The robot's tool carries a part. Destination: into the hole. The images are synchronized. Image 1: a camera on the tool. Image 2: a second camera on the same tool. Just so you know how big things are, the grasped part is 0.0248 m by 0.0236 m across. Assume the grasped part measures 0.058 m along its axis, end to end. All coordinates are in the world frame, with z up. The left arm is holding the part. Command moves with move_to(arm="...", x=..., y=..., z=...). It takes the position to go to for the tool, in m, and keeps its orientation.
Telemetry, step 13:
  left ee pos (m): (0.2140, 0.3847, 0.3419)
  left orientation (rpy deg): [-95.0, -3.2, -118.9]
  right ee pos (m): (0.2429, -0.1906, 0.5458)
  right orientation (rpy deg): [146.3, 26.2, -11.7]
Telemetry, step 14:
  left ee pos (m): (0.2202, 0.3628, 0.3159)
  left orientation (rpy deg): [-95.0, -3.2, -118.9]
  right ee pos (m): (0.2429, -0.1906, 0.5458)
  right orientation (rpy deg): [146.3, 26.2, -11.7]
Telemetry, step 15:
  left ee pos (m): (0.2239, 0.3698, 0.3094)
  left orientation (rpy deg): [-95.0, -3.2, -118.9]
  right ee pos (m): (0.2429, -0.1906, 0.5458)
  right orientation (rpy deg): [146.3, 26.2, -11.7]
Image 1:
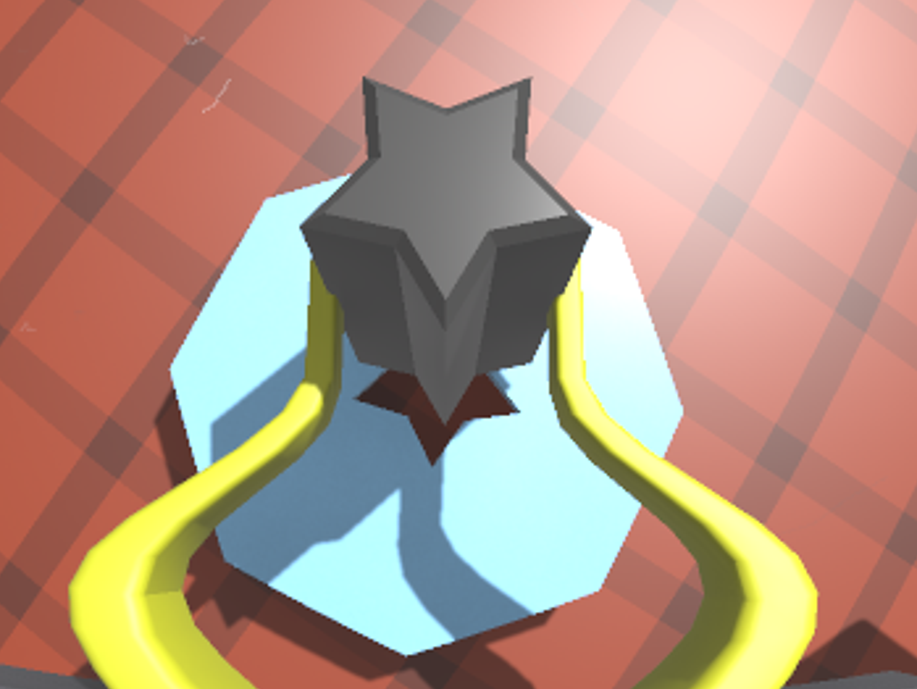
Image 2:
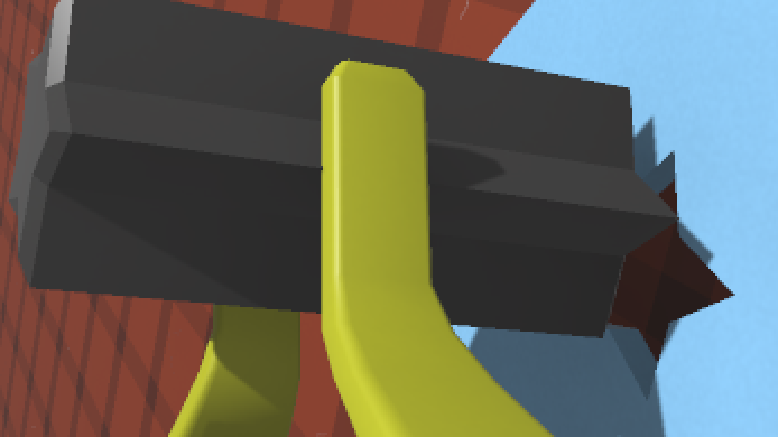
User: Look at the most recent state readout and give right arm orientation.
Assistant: [146.3, 26.2, -11.7]
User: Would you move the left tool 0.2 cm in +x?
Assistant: move_to(arm="left", x=0.2259, y=0.3698, z=0.3094)
